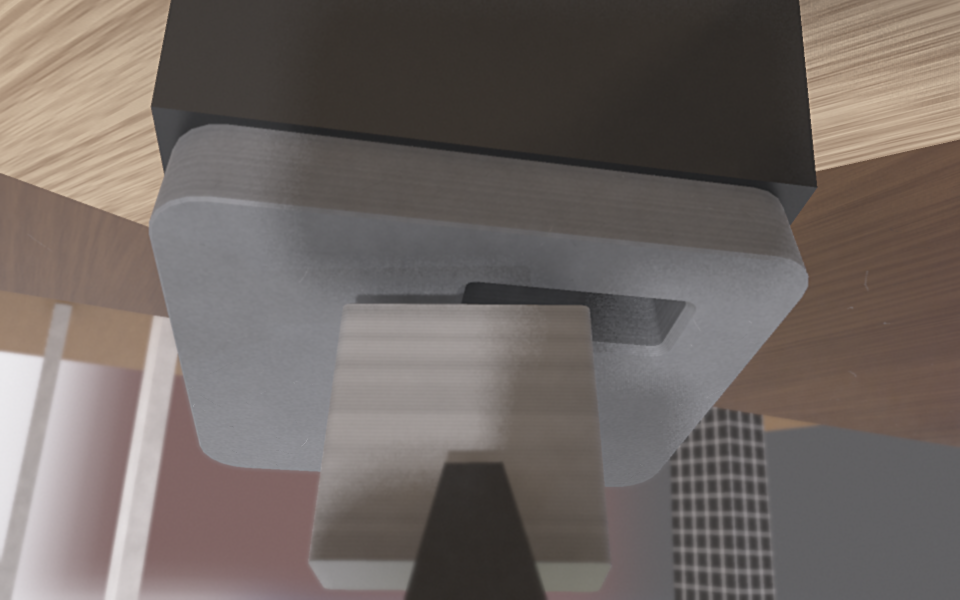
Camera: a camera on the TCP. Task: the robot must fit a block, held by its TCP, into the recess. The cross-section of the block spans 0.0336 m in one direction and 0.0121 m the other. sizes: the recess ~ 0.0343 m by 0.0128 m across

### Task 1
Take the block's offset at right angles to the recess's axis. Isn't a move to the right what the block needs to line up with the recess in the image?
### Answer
Yes

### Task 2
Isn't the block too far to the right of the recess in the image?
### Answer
No

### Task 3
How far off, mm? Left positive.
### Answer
15 mm

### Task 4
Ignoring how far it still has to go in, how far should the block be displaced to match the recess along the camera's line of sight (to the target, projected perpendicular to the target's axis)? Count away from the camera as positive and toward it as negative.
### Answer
+9 mm

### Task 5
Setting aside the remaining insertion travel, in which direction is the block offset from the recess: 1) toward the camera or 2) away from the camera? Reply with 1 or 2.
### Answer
1

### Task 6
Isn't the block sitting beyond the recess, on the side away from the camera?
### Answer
No

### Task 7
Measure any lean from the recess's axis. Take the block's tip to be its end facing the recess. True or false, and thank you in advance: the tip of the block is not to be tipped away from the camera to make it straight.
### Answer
False

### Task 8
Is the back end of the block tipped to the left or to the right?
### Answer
left

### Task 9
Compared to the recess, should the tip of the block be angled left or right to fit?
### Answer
Left.

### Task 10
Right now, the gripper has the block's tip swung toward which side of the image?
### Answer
Right

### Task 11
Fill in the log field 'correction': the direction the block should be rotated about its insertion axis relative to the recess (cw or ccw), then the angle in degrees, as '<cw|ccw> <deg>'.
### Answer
cw 10

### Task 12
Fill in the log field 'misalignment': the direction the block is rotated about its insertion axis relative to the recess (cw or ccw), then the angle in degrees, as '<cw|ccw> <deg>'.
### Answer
ccw 10
